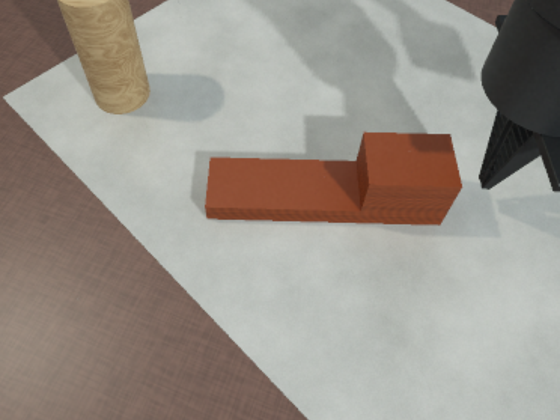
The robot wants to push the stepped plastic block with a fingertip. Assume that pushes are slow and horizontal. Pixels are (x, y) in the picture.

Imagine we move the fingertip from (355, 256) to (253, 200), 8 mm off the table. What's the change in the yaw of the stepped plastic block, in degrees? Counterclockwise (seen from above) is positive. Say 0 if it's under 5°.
-10

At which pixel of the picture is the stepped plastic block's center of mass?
(356, 183)

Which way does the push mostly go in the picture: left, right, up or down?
left
